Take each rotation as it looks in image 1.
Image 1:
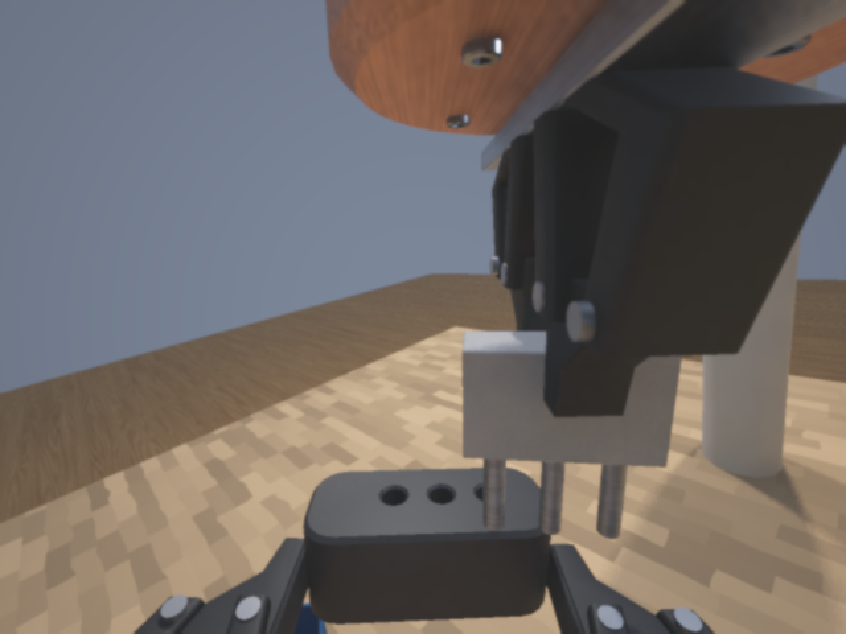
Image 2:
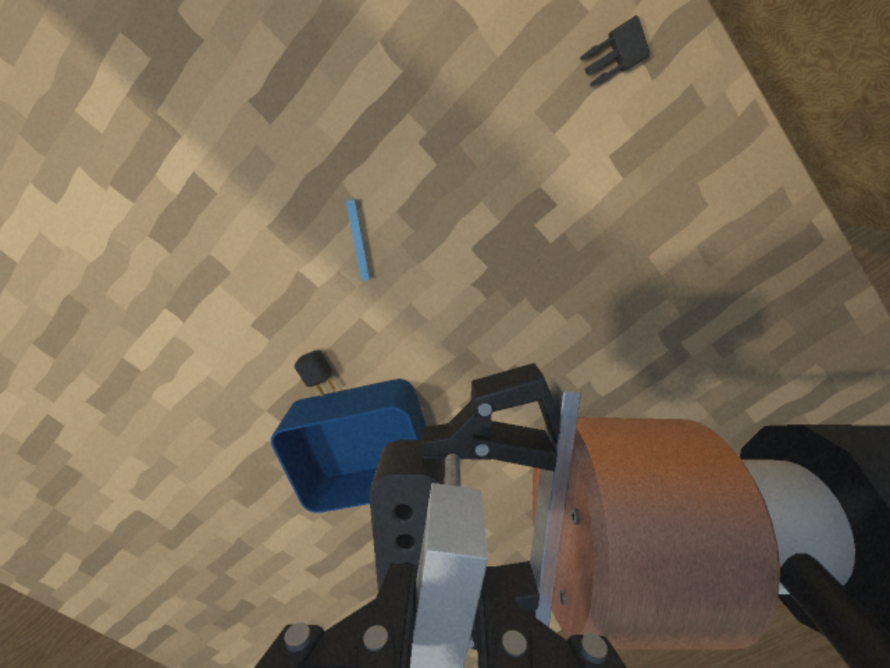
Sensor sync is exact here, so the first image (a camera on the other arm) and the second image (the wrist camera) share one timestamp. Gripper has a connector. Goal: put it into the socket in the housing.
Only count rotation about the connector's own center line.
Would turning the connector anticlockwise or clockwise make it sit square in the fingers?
Anticlockwise

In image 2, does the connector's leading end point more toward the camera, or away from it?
Away
